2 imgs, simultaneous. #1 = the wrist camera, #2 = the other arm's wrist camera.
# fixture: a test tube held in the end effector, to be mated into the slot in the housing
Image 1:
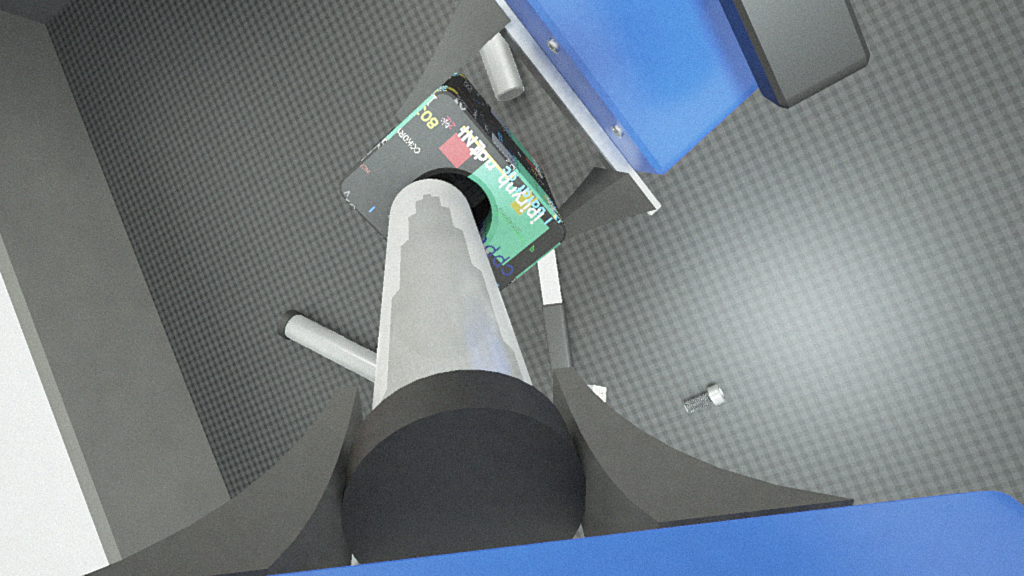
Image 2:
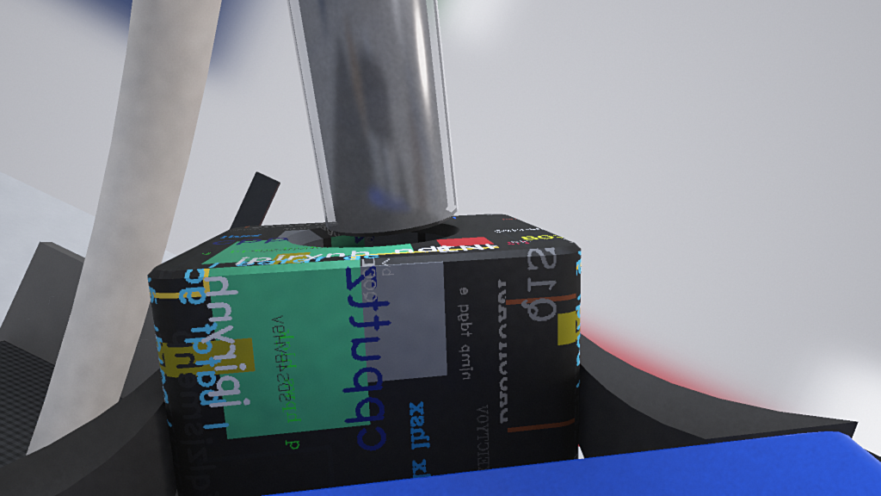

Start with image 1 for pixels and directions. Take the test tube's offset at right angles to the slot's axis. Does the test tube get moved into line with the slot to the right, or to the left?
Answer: right

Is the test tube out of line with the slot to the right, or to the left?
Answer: left

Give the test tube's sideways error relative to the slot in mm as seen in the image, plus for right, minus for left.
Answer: -5.5 mm

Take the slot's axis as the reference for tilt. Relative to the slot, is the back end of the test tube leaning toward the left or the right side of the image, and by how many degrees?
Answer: Toward the right side, 7 degrees

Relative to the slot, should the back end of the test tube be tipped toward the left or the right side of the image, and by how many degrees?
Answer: Toward the left side, 7 degrees
